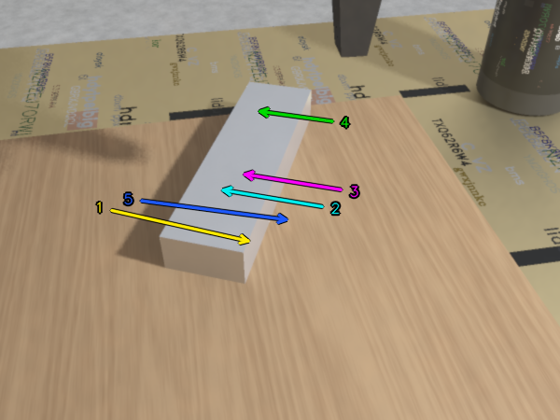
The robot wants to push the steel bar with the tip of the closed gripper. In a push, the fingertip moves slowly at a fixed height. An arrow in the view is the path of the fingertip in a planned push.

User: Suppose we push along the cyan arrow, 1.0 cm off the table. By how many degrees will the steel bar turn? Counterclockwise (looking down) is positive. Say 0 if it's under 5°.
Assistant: -25
